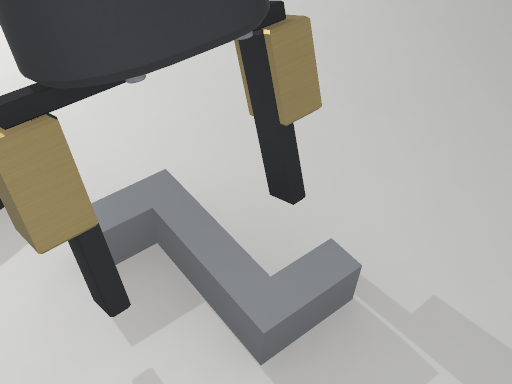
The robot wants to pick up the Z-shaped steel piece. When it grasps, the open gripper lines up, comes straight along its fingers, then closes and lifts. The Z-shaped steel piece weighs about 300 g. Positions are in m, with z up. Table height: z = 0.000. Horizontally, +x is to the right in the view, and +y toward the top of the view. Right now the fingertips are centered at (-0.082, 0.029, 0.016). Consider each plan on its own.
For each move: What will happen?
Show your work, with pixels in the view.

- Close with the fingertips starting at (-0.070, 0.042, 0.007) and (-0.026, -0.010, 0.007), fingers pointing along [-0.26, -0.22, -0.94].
Open fingertips: (243, 233) and (381, 363)
Their height above the table: 0.007 m
Way in: clear.
The fingers overlap it by 0.016 m from their tips.
Width at the pads: 0.014 m
Once gripped, the pads press on it head-on.
Weight: about 300 g
Center of mass: (209, 258)
The pads can hold that.
Answer: It's held firmly, and lifts cleanly.

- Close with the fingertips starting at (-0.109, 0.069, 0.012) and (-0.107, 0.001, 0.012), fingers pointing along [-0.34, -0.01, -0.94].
Open fingertips: (147, 172) and (126, 318)
Their height above the table: 0.012 m
Way in: clear.
The fingers overlap it by 0.011 m from their tips.
Width at the pads: 0.029 m
Once gripped, the pads press on it about 20° from head-on.
Weight: about 300 g
Center of mass: (209, 258)
The pads can hold that.
Answer: It's held firmly, and lifts cleanly.

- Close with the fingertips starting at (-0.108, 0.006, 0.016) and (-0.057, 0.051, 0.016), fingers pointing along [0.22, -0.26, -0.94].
Open fingertips: (123, 298) and (280, 202)
Their height above the table: 0.016 m
Way in: clear.
The fingers overlap it by 0.007 m from their tips.
Width at the pads: 0.014 m
Once gripped, the pads press on it head-on.
Weight: about 300 g
Center of mass: (209, 258)
The pads can hold that.
Answer: It's held firmly, and lifts cleanly.

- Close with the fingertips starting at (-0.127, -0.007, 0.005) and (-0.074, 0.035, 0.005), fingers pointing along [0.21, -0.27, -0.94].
Open fingertips: (58, 352) and (233, 250)
Their height above the table: 0.005 m
Way in: clear.
The fingers overlap it by 0.018 m from their tips.
Width at the pads: 0.014 m
Once gripped, the pads press on it head-on.
Weight: about 300 g
Center of mass: (209, 258)
The pads can hold that.
Answer: It's held firmly, and lifts cleanly.

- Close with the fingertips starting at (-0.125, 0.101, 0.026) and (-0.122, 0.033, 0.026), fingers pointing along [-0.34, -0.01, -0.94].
Open fingertips: (117, 95) and (89, 213)
Their height above the table: 0.026 m
Way in: clear.
Between the pads: nothing. They close 0.005 m short of it.
Answer: The fingers miss it, and close on air.

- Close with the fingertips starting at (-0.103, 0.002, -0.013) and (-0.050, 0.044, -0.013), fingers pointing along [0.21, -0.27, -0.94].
Open fingertips: (145, 355) and (292, 262)
Their height above the table: -0.013 m
Way in: a finger hits the table at (280, 225).
Answer: A finger hits the table on the way in.

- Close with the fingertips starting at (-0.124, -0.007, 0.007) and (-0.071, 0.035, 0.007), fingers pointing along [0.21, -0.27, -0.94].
Open fingertips: (68, 350) and (242, 248)
Their height above the table: 0.007 m
Way in: clear.
The fingers overlap it by 0.016 m from their tips.
Width at the pads: 0.014 m
Once gripped, the pads press on it head-on.
Weight: about 300 g
Center of mass: (209, 258)
The pads can hold that.
Answer: It's held firmly, and lifts cleanly.
